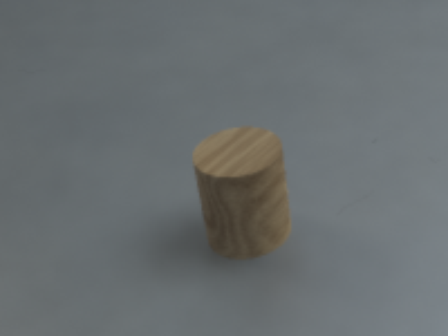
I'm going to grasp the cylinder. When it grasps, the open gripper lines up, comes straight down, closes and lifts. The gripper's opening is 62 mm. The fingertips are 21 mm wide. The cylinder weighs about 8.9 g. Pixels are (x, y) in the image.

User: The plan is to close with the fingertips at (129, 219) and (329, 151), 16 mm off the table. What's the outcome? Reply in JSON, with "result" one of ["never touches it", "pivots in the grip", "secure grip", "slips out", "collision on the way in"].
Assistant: {"result": "secure grip"}
